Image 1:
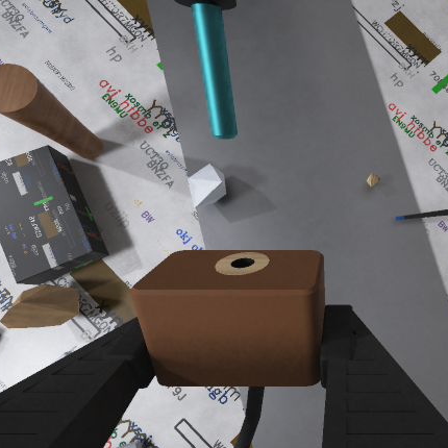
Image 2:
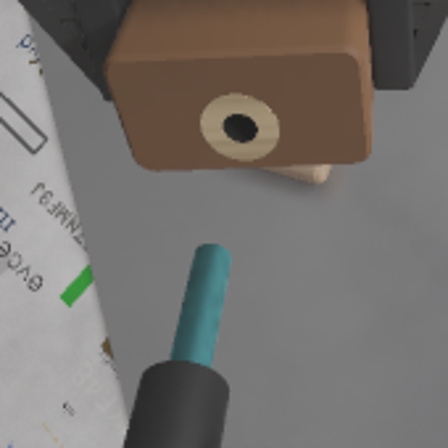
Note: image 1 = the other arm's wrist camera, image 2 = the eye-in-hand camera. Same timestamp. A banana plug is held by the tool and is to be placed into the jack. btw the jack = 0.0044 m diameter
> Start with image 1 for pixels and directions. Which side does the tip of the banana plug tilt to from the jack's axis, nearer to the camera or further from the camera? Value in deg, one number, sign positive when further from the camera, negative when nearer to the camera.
0
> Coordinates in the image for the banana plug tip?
[225, 138]
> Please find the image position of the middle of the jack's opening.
[242, 263]
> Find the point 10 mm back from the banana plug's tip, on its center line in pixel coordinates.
[215, 67]
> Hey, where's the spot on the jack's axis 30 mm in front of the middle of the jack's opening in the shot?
[217, 85]
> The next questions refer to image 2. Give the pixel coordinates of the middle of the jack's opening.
[240, 128]
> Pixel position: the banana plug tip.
[213, 253]
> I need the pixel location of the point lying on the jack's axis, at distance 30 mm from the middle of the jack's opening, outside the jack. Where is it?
[202, 304]
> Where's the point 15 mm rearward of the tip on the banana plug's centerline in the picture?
[190, 362]
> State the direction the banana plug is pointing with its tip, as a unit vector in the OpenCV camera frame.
[0.00, -0.74, 0.67]
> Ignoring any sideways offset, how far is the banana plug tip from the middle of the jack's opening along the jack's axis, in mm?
22.4 mm
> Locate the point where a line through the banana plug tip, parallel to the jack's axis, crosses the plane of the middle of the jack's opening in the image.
[240, 129]
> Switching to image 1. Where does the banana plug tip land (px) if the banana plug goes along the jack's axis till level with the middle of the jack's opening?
[243, 262]
